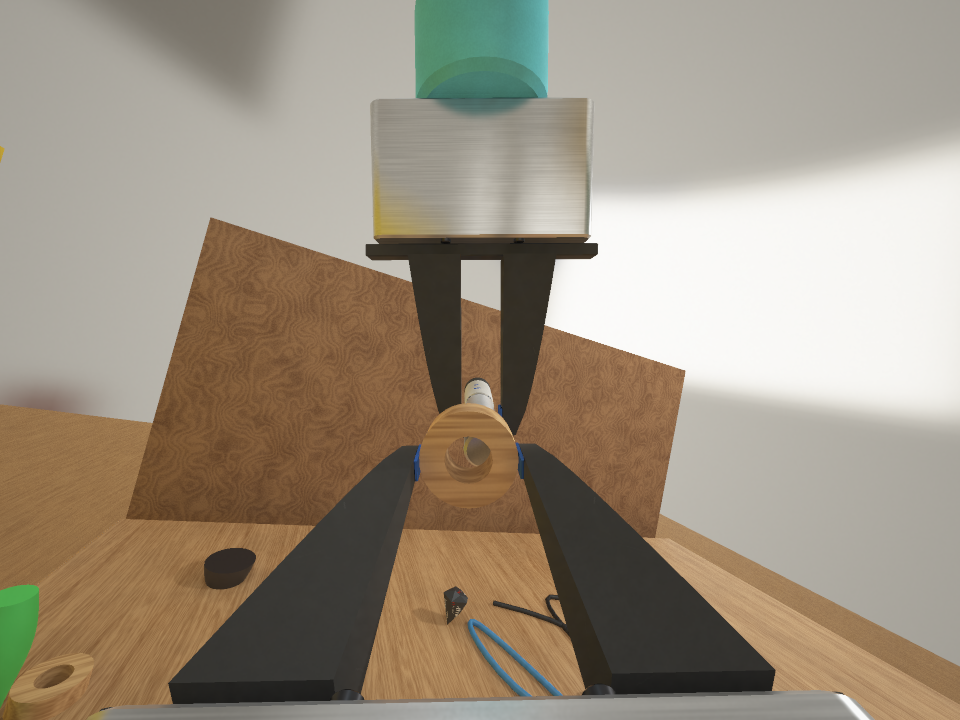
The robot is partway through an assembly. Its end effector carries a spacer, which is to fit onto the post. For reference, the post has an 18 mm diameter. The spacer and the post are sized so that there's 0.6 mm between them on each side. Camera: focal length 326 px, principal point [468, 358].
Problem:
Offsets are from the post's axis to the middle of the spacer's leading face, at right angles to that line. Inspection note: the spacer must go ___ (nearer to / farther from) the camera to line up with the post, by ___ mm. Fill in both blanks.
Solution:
Farther from, 3.4 mm
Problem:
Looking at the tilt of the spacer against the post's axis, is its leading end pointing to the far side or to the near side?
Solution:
Far side
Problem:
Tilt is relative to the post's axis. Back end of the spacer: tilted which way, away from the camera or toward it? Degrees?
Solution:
Toward the camera, 6°
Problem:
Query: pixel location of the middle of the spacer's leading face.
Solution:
[469, 446]
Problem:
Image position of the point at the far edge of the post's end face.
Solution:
[484, 466]
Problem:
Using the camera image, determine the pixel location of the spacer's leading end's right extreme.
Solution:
[513, 444]
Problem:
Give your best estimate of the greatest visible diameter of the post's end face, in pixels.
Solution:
34
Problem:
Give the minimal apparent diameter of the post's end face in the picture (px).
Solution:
31
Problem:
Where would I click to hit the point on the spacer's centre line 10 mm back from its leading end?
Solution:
[468, 455]
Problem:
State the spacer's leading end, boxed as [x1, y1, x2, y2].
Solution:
[425, 403, 513, 489]
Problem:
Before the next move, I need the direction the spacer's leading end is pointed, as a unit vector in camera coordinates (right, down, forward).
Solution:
[0.02, -0.07, 1.00]
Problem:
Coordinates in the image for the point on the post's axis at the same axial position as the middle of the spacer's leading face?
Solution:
[483, 453]
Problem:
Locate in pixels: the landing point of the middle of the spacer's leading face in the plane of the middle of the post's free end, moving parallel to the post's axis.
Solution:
[469, 444]
